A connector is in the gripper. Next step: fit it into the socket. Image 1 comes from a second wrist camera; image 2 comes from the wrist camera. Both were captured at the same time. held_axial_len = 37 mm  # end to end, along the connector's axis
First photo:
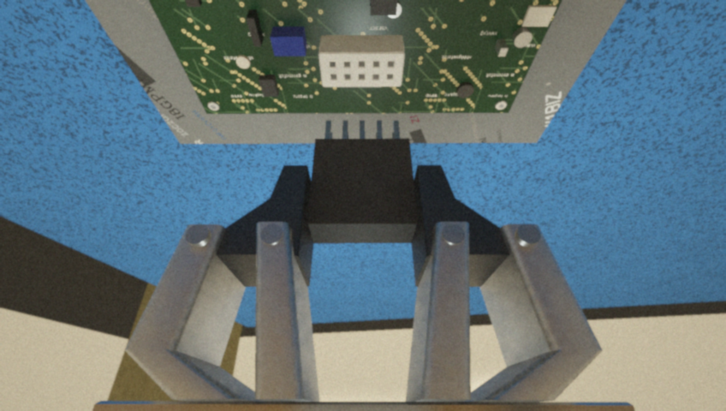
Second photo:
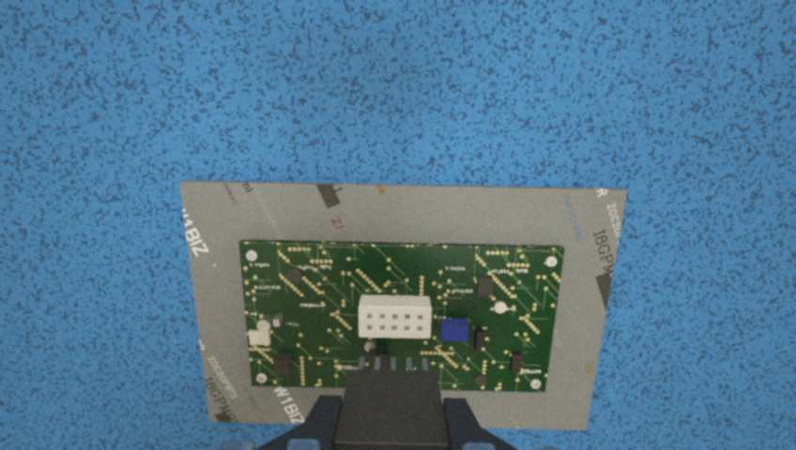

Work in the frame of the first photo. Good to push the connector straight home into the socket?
Yes. It's lined up and straight, so guide it straight in.
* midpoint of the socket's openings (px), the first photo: (361, 71)
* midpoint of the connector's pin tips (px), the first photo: (362, 128)
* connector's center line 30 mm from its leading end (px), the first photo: (362, 211)
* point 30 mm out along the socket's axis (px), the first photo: (361, 132)
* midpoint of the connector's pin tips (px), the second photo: (393, 366)
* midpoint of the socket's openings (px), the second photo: (394, 322)
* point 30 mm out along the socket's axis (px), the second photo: (393, 369)
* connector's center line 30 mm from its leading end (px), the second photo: (391, 439)
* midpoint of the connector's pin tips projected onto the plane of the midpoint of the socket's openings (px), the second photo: (394, 323)
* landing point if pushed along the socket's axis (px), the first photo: (362, 70)
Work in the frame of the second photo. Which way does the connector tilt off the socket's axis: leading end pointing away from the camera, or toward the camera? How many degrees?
0 degrees
